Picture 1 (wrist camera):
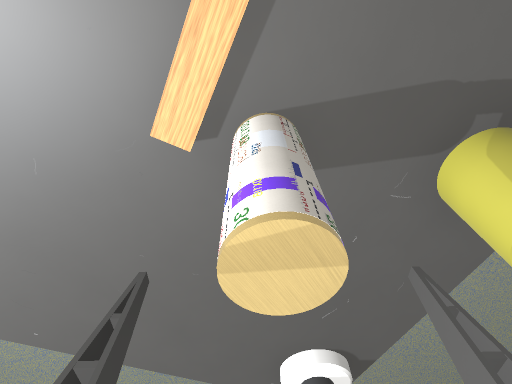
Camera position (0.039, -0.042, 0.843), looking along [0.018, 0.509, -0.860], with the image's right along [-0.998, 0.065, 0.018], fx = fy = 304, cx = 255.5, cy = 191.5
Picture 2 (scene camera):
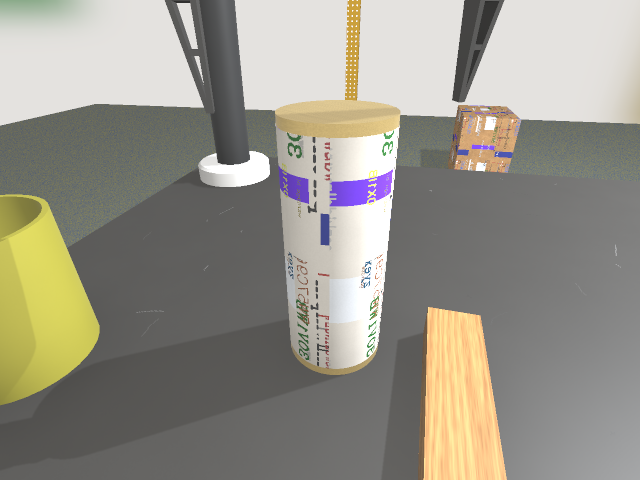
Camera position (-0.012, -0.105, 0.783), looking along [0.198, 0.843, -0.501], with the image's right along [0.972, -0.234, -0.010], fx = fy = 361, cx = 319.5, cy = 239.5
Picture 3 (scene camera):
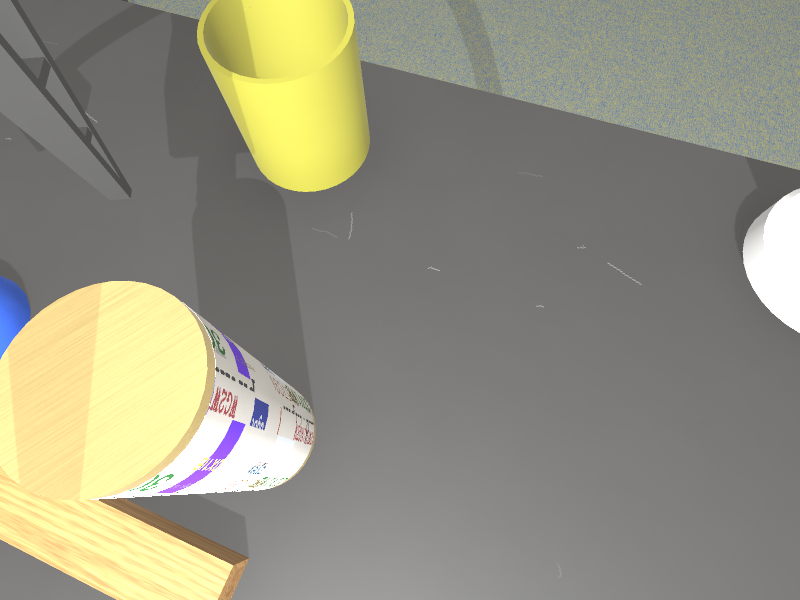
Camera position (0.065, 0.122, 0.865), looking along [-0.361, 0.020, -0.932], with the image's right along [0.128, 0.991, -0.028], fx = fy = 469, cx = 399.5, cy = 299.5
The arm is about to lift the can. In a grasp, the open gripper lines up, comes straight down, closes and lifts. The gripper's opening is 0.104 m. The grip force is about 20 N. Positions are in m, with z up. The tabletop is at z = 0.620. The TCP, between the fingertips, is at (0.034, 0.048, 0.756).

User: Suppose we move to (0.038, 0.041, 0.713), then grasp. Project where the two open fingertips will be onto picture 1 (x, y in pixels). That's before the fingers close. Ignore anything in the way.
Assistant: (160, 203) and (366, 200)

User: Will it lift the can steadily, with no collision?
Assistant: Yes
